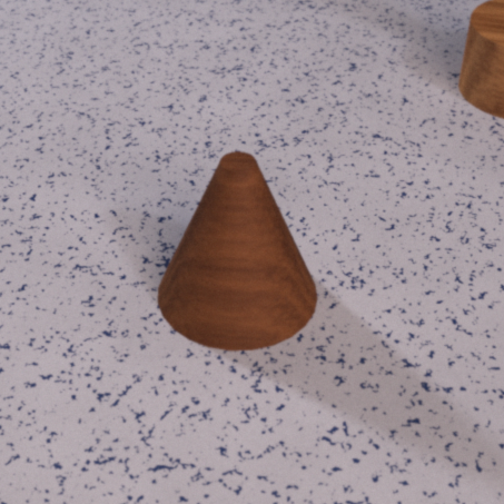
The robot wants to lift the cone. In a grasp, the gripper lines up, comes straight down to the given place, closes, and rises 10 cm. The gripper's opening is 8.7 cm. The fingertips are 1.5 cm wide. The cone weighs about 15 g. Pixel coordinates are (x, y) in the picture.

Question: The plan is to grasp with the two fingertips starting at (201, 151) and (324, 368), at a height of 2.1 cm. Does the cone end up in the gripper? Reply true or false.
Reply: true
